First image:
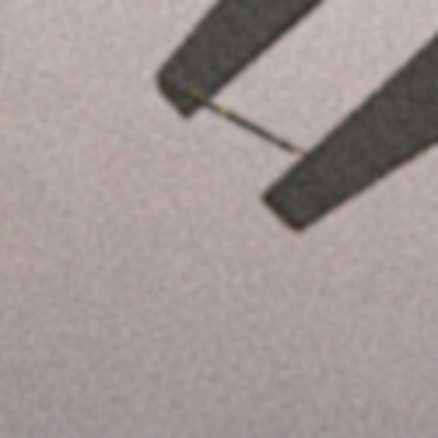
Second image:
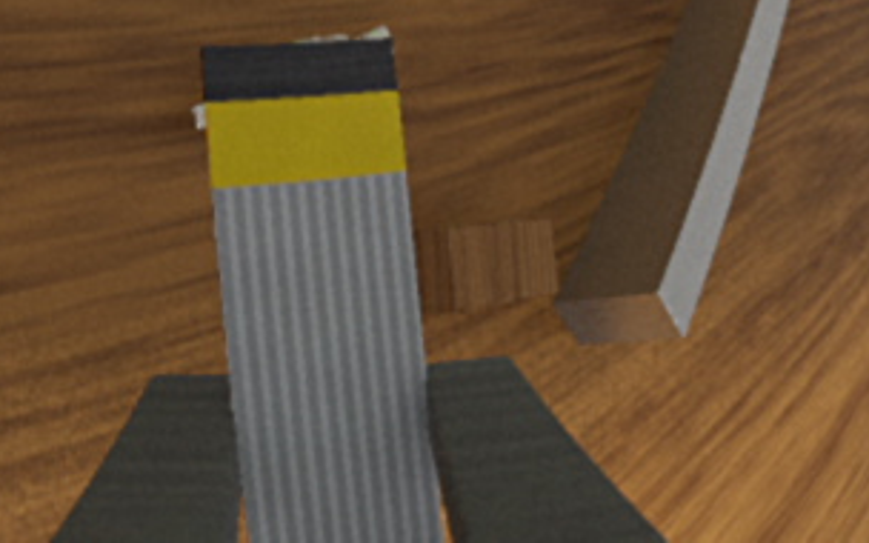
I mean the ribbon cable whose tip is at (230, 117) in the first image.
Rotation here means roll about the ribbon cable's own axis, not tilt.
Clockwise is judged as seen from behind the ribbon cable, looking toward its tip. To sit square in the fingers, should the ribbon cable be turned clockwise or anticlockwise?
Anticlockwise

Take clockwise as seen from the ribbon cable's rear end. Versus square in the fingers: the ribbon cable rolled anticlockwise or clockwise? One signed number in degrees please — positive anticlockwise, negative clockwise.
-18

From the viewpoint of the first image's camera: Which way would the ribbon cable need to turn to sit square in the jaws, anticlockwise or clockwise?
Clockwise

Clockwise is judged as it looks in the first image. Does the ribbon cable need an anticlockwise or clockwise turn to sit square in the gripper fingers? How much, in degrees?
18 deg clockwise
